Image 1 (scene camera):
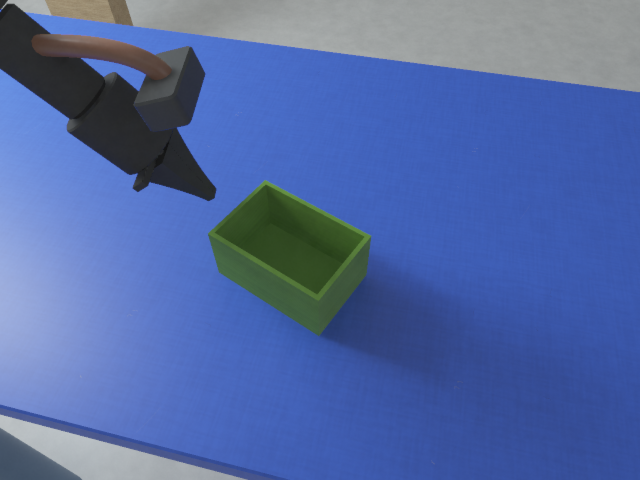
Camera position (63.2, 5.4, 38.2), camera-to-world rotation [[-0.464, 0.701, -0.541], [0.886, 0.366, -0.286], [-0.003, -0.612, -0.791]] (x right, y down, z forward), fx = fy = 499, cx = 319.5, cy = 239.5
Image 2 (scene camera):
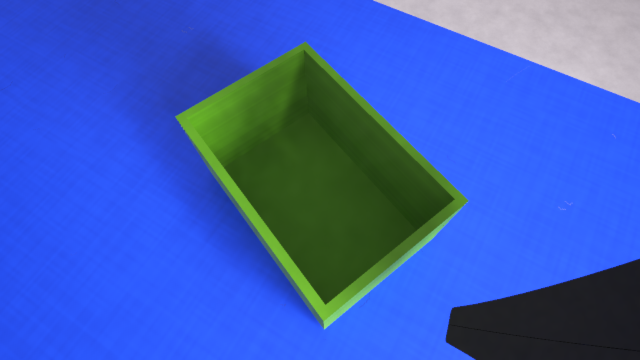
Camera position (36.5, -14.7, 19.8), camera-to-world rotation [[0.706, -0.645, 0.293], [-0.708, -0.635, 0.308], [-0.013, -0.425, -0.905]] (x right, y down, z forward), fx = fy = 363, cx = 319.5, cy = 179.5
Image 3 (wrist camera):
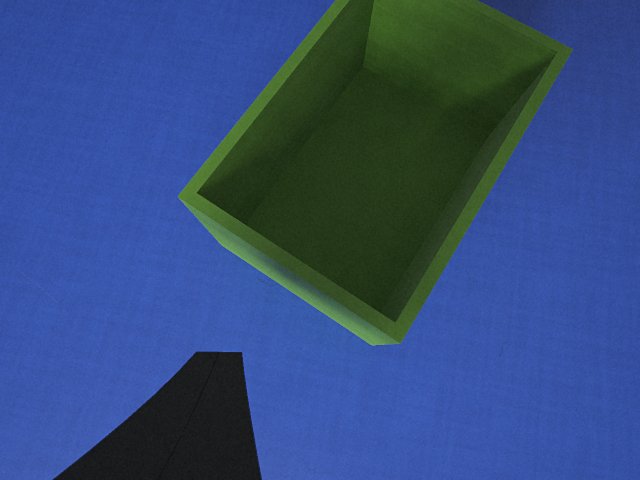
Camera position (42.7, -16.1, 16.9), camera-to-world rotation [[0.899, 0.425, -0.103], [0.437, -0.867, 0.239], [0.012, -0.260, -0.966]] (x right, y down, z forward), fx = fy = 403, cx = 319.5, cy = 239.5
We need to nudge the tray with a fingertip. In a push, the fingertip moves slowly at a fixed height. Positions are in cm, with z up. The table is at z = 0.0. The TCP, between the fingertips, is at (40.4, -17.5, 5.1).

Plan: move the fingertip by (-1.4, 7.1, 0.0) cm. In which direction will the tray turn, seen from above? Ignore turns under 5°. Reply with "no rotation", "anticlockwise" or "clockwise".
clockwise

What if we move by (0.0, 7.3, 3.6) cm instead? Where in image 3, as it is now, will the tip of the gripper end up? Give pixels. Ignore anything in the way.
(339, 74)

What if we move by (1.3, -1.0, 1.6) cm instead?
(234, 425)
